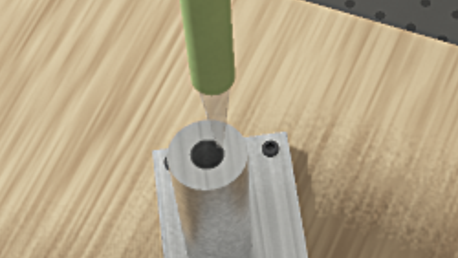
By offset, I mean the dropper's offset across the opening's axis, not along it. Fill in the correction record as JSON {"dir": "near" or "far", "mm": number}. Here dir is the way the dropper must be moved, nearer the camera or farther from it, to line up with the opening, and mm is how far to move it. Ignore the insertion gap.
{"dir": "far", "mm": 3.7}
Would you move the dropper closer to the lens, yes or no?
No
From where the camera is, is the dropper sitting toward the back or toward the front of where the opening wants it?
front
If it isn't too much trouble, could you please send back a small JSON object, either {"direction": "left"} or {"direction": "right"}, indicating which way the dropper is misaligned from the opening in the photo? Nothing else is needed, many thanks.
{"direction": "right"}
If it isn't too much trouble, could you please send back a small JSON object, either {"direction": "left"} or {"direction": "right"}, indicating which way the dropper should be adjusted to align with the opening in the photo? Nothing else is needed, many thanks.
{"direction": "left"}
